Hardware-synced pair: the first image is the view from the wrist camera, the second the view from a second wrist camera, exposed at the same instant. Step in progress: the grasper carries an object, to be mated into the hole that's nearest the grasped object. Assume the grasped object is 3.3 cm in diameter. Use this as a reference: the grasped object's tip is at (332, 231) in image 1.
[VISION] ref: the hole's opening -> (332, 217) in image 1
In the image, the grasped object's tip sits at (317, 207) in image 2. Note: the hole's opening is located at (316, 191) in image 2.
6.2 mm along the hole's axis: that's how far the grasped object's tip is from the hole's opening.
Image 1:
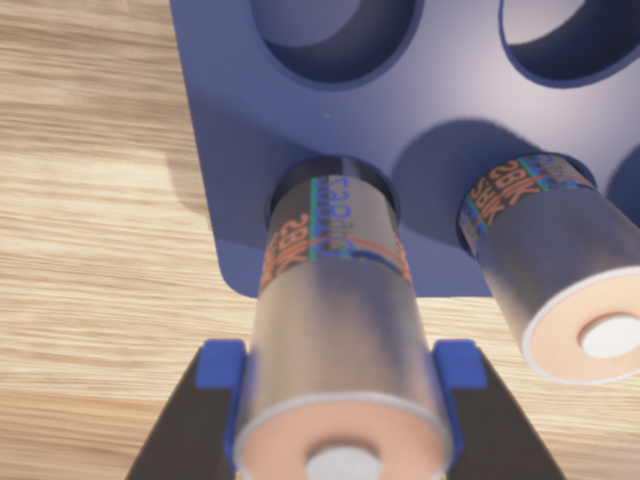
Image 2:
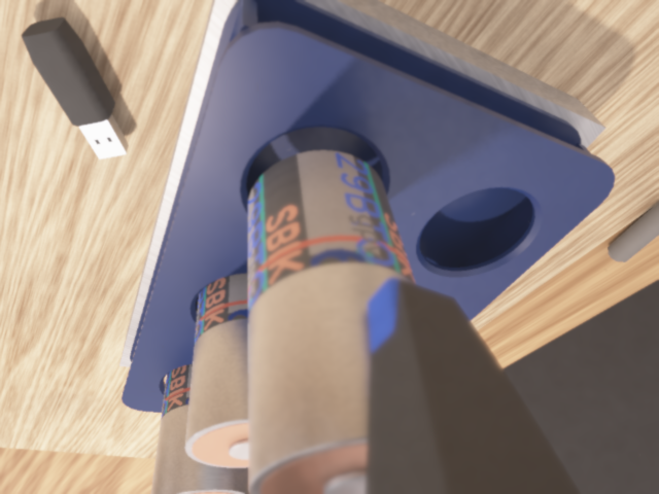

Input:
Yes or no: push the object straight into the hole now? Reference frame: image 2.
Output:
Yes. It's lined up and straight, so push it straight in.
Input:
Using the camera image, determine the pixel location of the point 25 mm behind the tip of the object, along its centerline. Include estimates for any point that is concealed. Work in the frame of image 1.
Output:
(335, 296)
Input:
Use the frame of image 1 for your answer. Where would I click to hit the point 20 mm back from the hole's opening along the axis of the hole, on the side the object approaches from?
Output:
(334, 262)
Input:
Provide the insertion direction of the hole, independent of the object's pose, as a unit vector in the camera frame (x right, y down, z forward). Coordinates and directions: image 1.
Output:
[0.00, -0.58, 0.81]
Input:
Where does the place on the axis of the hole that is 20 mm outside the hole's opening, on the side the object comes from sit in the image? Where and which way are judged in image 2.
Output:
(325, 249)
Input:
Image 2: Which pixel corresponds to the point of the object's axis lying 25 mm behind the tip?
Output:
(330, 289)
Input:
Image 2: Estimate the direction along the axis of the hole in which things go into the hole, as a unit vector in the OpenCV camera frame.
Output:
[-0.12, -0.72, 0.68]
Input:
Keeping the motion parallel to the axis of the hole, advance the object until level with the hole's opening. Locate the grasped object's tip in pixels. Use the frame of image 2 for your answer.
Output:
(315, 190)
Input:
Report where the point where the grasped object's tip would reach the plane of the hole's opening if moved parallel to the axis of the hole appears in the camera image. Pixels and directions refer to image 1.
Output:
(332, 218)
